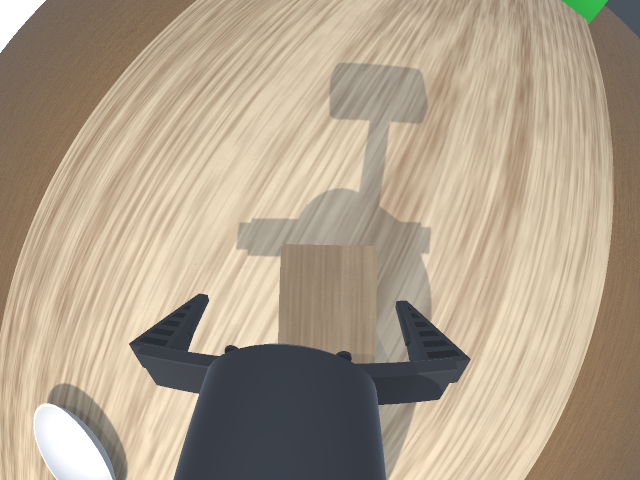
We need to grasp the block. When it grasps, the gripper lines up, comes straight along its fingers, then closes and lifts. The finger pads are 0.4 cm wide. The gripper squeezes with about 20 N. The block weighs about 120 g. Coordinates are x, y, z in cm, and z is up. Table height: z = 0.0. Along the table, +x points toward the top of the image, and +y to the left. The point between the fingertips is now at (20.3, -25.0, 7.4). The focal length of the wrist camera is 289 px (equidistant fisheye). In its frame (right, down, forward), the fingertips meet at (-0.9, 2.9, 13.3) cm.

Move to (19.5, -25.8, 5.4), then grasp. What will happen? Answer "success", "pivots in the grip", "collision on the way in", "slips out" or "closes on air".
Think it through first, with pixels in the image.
Open fingertips: (236, 312) and (400, 316)
Their height above the table: 5.4 cm
Way in: clear.
The fingers overlap it by 0.7 cm from their tips.
Width at the pads: 5.1 cm
Once gripped, the pads press on it head-on.
Weight: about 120 g
Center of mass: (326, 306)
The pads can hold that.
Answer: success

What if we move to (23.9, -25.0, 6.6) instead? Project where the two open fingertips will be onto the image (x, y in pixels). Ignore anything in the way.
(217, 228) and (389, 232)

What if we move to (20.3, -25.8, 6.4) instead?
(229, 298) and (405, 302)

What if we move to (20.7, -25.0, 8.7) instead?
(198, 288) and (402, 295)
